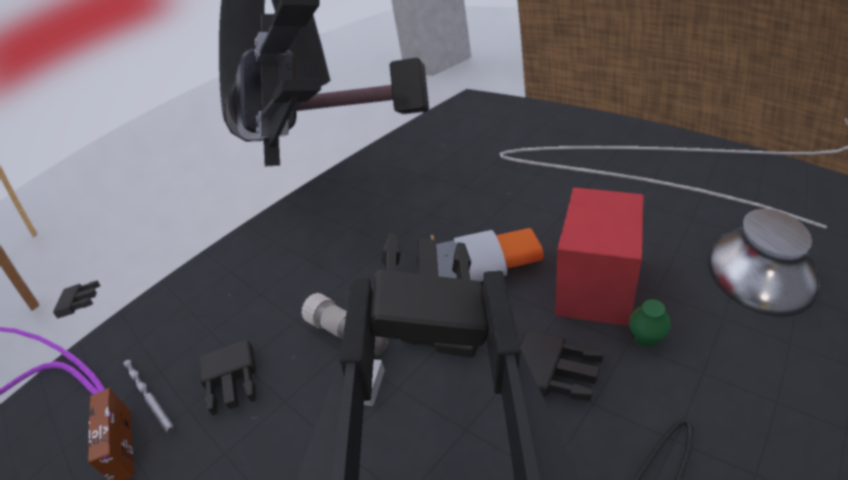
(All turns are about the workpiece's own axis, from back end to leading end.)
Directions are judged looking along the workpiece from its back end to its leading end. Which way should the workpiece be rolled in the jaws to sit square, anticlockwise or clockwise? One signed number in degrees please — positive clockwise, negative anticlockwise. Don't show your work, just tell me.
-13

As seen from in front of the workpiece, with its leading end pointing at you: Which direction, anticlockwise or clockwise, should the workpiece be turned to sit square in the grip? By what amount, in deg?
Clockwise, 13 degrees
